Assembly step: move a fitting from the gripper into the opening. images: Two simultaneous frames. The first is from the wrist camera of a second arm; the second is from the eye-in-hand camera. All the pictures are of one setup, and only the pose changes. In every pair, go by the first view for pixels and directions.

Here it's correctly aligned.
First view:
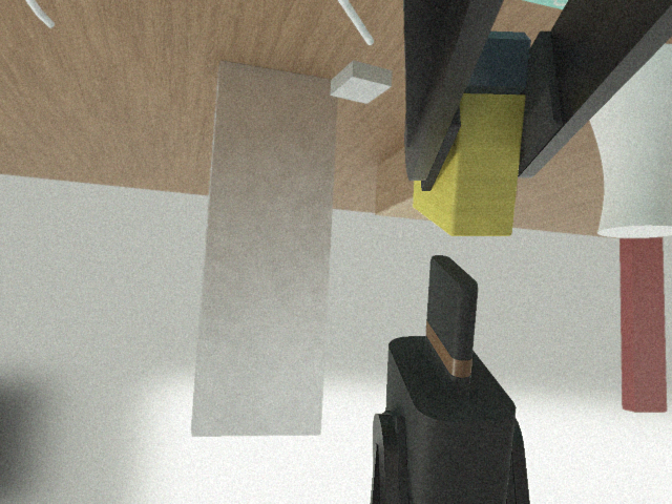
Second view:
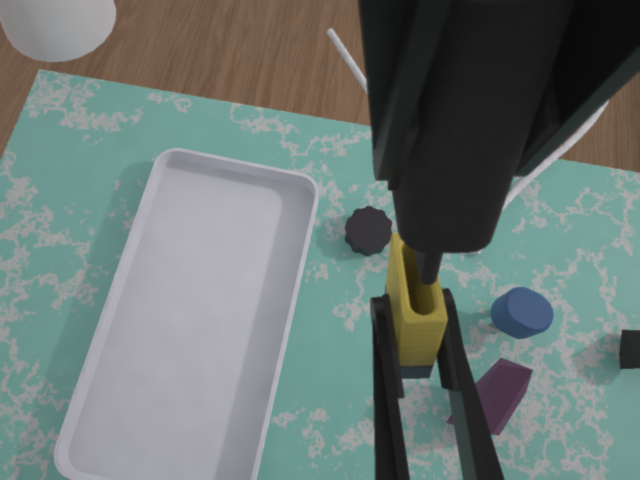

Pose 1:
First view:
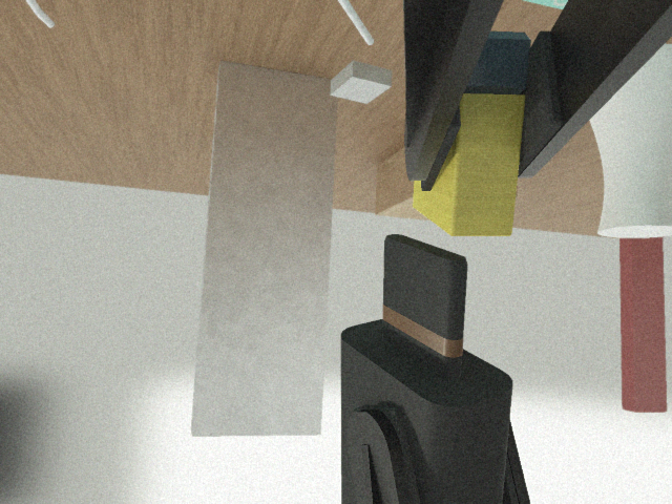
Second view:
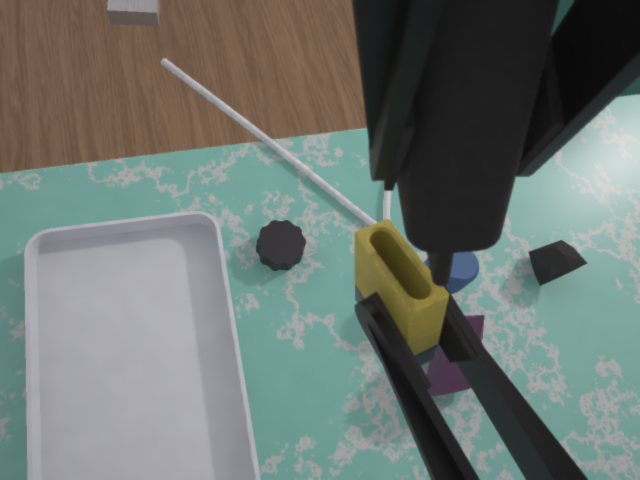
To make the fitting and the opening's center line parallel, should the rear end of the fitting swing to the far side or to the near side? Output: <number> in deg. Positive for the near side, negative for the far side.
1.8
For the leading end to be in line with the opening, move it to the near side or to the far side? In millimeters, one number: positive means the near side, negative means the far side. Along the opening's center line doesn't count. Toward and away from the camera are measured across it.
-8
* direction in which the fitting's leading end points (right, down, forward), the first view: [-0.01, -0.96, -0.27]

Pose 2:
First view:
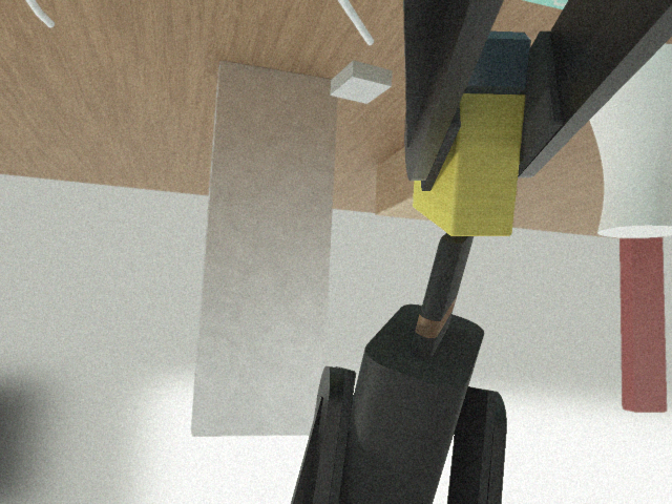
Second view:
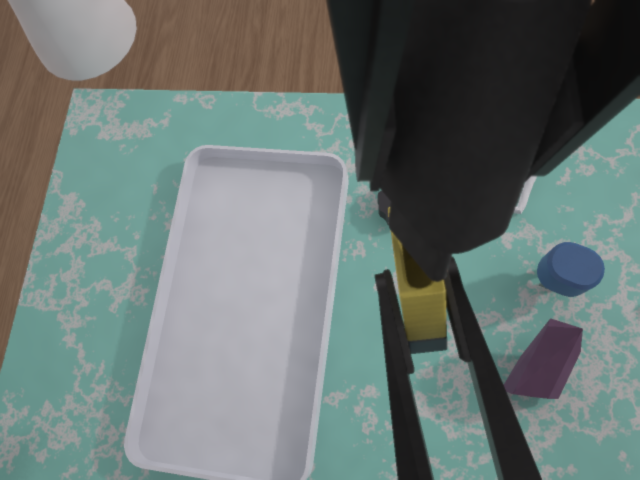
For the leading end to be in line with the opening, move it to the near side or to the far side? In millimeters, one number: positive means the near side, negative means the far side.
-4
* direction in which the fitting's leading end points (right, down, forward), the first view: [0.20, -0.94, -0.26]

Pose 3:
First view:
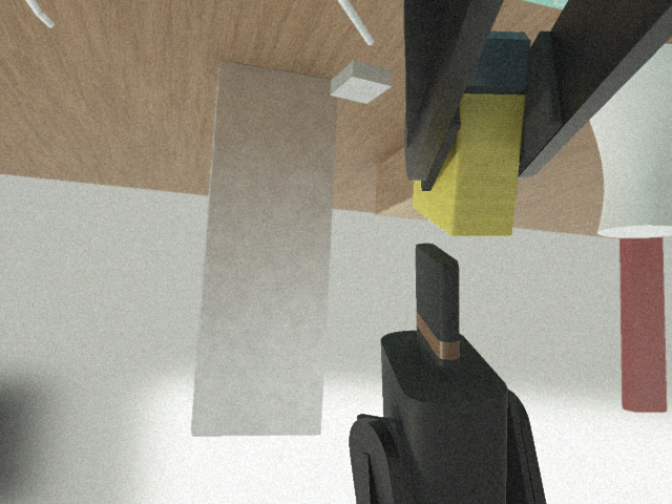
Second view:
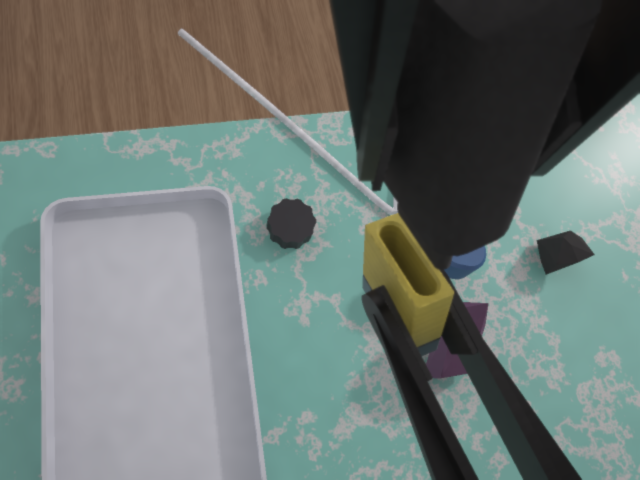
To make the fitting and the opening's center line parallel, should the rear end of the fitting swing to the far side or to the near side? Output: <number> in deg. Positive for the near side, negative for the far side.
-2.7
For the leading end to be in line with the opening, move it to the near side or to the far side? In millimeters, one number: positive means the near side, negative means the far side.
-1
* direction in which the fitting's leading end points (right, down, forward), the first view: [-0.04, -0.98, -0.19]
